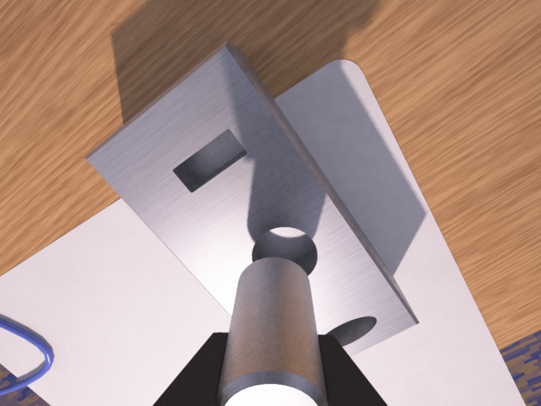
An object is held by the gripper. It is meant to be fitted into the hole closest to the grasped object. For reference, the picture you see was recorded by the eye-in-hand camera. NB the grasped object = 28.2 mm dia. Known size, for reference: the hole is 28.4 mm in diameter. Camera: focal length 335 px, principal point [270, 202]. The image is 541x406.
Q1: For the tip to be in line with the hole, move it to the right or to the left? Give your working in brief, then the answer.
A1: Tip at [273, 285], hole at [284, 257]
Gap along the axis ≈ 15.1 mm
Pushed straight in, it lands at [274, 264]
Its miss has a component of 10.6 px to the left
Scale that way ≈ 2.33 px/mm
Offset = 10.6 / 2.33 = 4.5 mm
Answer: right
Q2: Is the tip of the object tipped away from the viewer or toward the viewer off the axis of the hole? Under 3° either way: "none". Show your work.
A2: If it were straight, the object would be seen about 35° from end-on
It's seen about 36° from end-on
Its rear end leans 36 - 35 = 1° away from the viewer, so its tip points toward the viewer
Answer: none
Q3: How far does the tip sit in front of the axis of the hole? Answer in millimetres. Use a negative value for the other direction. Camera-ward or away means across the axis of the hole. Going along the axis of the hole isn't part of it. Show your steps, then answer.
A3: Tip at [273, 285], hole at [284, 257]
Gap along the axis ≈ 15.1 mm
Pushed straight in, it lands at [274, 264]
Its miss has a component of 7.5 px away from the viewer
Scale that way ≈ 2.01 px/mm
Offset = 7.5 / 2.01 = 3.7 mm
Answer: -3.7
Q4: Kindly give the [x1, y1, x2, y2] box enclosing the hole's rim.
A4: [251, 227, 317, 284]
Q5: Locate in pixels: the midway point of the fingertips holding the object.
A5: [272, 341]
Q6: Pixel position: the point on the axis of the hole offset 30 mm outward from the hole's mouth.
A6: [286, 302]
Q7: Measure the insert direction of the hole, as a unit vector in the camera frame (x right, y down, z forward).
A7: [0.02, -0.37, 0.93]
